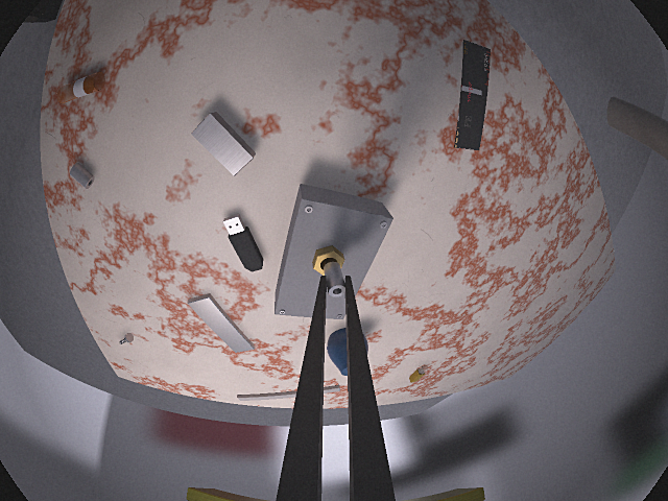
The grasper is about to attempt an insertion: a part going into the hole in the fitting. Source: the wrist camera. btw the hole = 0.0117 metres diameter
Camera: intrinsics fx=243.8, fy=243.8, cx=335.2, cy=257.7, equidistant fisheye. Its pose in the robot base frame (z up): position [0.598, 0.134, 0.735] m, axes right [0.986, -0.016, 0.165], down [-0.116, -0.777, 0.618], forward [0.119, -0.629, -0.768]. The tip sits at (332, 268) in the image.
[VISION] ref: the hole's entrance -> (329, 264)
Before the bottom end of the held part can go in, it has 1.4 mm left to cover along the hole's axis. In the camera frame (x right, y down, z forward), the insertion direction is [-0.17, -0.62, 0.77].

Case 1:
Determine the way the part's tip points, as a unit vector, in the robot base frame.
[0.00, 0.04, -1.00]

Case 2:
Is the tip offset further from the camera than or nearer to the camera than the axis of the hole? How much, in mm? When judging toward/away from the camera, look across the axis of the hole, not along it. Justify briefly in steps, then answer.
Tip at (332, 268), hole at (329, 264)
Gap along the axis ≈ 1.4 mm
Pushed straight in, it lands at (331, 266)
Its miss has a component of 2.6 px further from the camera
Scale that way ≈ 1.15 px/mm
Offset = 2.6 / 1.15 = 2.3 mm
So: further, 2.3 mm

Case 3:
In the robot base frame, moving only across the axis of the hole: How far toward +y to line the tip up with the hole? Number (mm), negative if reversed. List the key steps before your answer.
Move to the right ≈ -1.3 mm, along [0.99, 0.14, 0.00]
Move further from the camera ≈ -2.3 mm, along [0.14, -0.99, 0.00]
y: -1.3 × 0.14 + -2.3 × -0.99 = 2.1 mm
So: 2.1

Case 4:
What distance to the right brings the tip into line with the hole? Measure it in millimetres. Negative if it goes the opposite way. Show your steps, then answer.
Tip at (332, 268), hole at (329, 264)
Gap along the axis ≈ 1.4 mm
Pushed straight in, it lands at (331, 266)
Its miss has a component of 2.0 px to the right
Scale that way ≈ 1.53 px/mm
Offset = 2.0 / 1.53 = 1.3 mm
So: -1.3

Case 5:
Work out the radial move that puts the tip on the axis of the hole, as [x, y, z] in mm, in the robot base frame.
[-1.6, 2.1, 0.0]

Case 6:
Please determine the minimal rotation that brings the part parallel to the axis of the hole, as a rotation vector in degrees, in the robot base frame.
[-2, 0, 0]

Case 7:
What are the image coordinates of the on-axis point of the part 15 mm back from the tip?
(335, 284)

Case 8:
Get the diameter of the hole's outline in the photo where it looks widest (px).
18 px

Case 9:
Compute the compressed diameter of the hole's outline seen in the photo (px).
13 px

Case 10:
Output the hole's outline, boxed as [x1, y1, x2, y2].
[320, 257, 337, 271]

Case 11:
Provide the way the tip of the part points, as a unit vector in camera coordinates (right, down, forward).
[-0.17, -0.65, 0.74]

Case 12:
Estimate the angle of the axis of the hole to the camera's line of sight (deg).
41 deg

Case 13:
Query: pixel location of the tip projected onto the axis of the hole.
(329, 266)

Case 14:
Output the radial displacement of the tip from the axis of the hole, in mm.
2.6 mm
